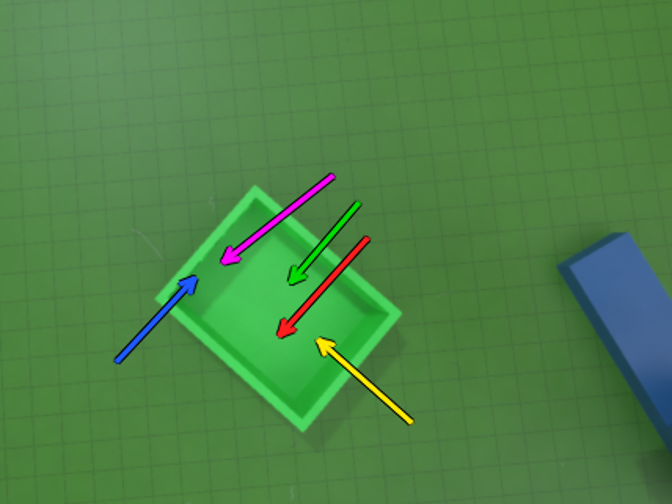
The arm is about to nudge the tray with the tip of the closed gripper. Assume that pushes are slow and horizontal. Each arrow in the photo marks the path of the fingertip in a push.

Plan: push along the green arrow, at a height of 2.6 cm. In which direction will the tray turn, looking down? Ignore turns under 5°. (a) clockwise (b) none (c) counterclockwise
b
